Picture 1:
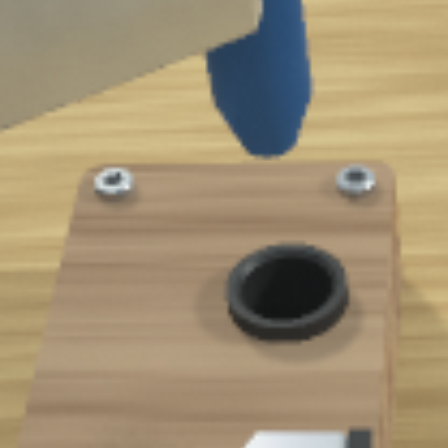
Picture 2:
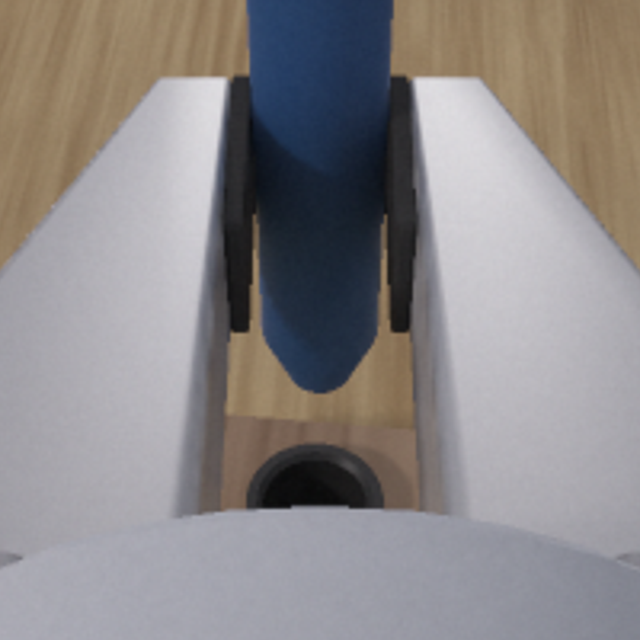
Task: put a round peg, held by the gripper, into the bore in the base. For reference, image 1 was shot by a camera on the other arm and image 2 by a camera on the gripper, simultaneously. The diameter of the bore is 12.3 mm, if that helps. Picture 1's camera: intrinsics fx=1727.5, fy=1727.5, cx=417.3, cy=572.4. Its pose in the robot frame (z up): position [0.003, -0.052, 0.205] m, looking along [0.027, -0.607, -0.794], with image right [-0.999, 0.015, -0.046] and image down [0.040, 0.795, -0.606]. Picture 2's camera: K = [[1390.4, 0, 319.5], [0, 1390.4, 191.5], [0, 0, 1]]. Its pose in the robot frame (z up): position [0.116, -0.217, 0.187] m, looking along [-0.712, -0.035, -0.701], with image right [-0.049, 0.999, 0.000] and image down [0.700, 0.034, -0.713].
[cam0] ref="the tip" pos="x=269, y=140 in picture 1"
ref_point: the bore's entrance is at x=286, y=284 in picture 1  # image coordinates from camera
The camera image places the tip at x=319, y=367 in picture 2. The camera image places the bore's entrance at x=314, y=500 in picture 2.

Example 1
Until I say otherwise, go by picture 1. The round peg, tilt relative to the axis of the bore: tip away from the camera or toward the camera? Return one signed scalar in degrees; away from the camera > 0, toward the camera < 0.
0.0
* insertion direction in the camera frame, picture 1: [0.05, 0.61, 0.79]
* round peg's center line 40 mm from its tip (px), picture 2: x=320, y=77

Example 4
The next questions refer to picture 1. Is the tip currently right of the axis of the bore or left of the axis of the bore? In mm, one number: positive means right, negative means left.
0.5
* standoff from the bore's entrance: 24.3 mm
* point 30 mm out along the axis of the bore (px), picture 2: x=314, y=337
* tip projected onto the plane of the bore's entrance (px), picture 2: x=319, y=496

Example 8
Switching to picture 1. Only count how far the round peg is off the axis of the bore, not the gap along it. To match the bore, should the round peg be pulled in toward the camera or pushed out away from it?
Pushed out
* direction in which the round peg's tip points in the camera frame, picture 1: [0.05, 0.61, 0.79]
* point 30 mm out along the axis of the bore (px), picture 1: x=259, y=98
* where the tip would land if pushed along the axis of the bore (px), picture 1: x=290, y=287
